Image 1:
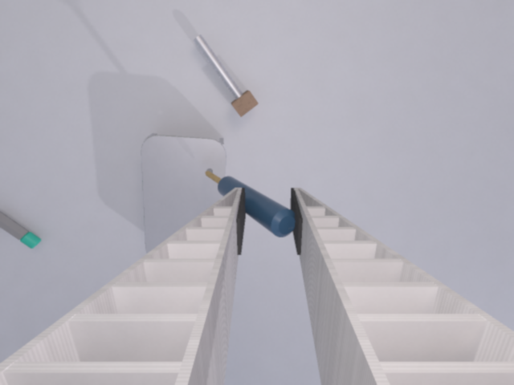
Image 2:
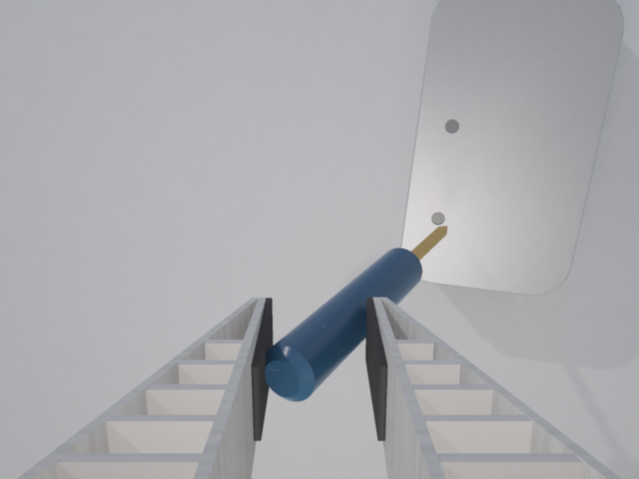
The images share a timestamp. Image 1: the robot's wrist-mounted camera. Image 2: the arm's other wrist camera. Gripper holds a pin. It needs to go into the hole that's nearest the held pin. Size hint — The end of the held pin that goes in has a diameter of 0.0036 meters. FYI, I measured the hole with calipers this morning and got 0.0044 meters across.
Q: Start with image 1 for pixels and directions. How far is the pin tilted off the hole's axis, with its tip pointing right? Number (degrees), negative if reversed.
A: -20

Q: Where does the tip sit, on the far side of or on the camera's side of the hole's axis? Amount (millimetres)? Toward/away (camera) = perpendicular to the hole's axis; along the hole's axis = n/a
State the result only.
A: camera's side, 1 mm

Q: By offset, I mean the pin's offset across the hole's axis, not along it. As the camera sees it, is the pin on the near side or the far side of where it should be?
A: the near side

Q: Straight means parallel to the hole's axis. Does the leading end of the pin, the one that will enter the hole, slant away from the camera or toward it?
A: away

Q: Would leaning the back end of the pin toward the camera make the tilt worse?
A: Yes
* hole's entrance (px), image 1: x=209, y=171
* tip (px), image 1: x=205, y=171
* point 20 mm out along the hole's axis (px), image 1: x=208, y=180
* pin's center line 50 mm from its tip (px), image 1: x=235, y=191
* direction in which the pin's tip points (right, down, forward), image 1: [-0.47, -0.26, 0.84]
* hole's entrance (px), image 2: x=438, y=218
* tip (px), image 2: x=446, y=226
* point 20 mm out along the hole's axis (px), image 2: x=441, y=236
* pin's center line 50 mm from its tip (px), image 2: x=385, y=283
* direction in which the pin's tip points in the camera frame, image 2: [0.47, -0.30, 0.83]
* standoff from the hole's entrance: 5 mm
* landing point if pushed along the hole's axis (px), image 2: x=445, y=222
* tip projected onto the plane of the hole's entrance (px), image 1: x=205, y=169
